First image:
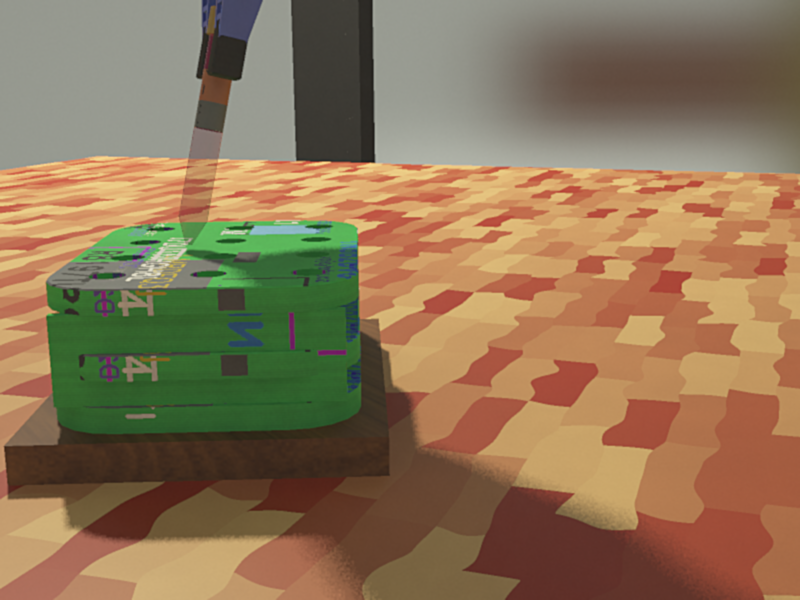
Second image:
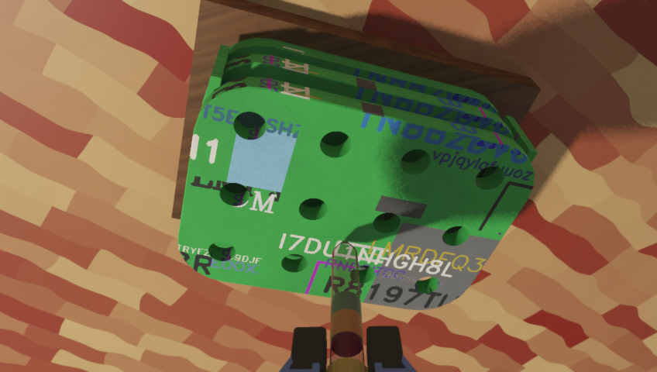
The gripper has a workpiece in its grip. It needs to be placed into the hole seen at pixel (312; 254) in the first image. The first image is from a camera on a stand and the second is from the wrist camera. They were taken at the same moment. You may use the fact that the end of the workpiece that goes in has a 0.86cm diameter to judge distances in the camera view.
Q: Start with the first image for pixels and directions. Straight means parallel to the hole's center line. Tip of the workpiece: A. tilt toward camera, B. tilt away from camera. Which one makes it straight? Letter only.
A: B

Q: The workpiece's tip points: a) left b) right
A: a

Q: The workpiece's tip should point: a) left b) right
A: b

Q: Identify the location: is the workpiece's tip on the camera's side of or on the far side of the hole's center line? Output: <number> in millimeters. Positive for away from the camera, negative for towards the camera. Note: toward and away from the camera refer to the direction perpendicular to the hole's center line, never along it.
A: 16

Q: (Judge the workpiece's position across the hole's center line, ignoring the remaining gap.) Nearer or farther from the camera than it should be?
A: farther

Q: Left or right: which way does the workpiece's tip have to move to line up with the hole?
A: Right

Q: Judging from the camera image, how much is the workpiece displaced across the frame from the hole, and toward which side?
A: 36 mm toward the left
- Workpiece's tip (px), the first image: [188, 244]
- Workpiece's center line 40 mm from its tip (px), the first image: [211, 110]
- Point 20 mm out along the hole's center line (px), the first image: [310, 185]
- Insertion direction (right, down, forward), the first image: [0.01, 0.98, 0.22]
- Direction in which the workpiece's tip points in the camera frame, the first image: [-0.19, 0.98, 0.08]
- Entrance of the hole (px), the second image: [415, 162]
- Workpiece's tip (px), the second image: [344, 242]
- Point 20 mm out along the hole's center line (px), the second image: [428, 201]
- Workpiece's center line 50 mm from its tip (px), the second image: [346, 340]
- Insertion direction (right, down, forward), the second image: [-0.05, -0.60, 0.80]
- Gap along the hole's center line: 2 mm
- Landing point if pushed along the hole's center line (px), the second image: [344, 239]
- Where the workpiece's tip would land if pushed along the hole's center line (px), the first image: [188, 249]

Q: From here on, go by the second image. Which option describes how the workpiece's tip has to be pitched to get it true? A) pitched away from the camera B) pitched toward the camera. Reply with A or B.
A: B

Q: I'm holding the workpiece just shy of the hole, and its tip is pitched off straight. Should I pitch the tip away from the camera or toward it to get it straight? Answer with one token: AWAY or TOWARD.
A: TOWARD
